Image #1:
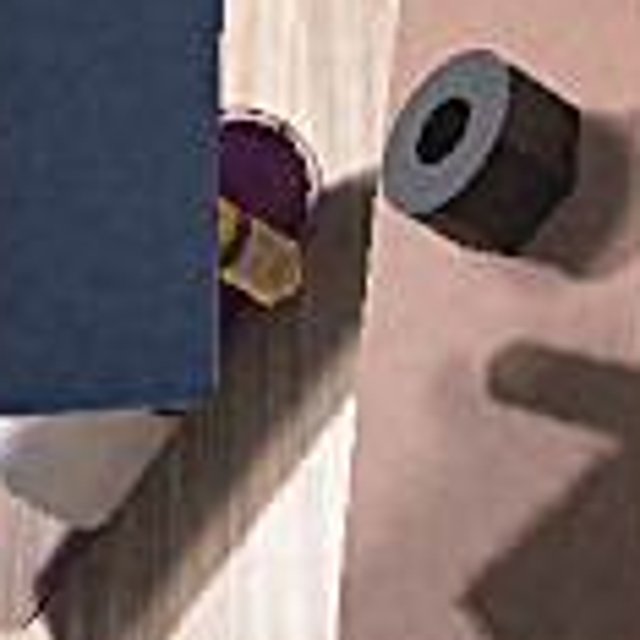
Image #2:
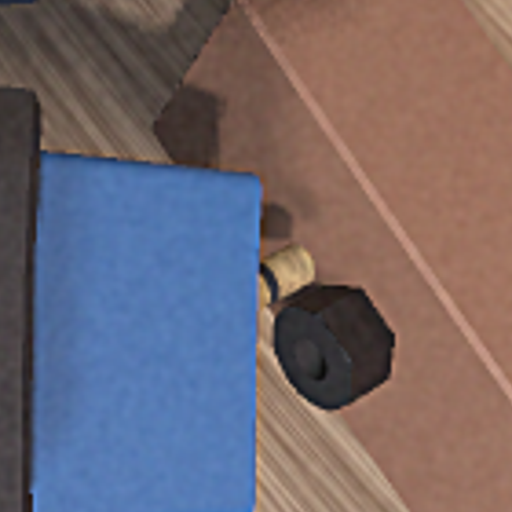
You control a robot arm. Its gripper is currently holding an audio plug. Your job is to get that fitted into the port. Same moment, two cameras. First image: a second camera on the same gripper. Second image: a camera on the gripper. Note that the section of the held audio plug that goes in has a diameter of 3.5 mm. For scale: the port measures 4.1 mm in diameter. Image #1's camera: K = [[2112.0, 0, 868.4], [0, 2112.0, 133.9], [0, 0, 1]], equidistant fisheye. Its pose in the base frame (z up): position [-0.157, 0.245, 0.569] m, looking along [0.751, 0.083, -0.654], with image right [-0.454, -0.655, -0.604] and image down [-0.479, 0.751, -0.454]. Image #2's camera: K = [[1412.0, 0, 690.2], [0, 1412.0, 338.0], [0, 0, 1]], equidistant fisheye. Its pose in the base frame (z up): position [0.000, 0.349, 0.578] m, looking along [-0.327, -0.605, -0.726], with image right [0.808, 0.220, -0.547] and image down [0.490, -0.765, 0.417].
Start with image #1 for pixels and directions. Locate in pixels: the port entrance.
[443, 131]
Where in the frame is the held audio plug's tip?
[286, 277]
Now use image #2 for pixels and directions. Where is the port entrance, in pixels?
[310, 359]
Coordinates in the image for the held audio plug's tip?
[304, 260]
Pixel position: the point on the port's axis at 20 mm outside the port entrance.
[131, 469]
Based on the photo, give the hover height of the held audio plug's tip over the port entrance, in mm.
1.7
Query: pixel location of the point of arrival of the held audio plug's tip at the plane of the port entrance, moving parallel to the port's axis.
[320, 252]
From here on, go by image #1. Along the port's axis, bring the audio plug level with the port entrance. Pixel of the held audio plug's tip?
[310, 290]
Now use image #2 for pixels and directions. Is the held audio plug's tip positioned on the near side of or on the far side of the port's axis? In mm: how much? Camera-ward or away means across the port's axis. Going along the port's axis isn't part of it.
8.9 mm to the near side
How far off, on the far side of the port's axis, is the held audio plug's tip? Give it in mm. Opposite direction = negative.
-8.9
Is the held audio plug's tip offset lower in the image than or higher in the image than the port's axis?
higher
